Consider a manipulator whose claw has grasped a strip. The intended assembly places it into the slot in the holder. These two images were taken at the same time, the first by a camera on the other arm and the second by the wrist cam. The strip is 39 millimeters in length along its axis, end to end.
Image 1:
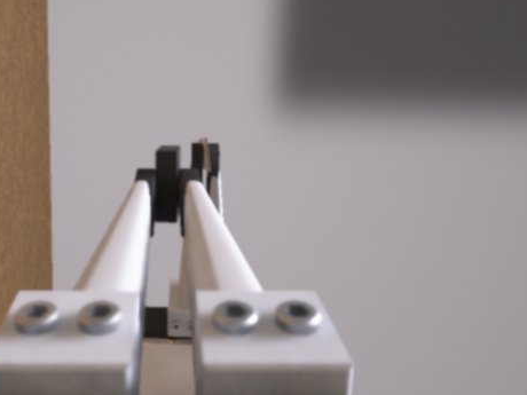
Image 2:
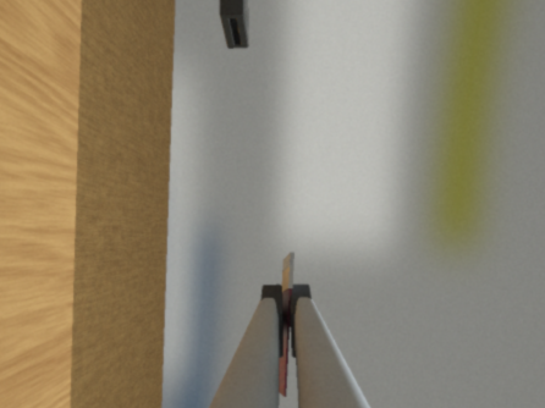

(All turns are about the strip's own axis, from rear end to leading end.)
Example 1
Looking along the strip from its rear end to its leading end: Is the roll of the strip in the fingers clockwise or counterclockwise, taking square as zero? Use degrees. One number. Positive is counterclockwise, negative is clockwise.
-7
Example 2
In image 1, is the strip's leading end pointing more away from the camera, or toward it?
Toward
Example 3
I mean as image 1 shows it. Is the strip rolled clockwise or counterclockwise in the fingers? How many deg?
7° counterclockwise
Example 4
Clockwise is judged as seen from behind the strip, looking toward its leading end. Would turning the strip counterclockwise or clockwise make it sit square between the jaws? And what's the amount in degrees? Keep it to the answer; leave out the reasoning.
7° counterclockwise
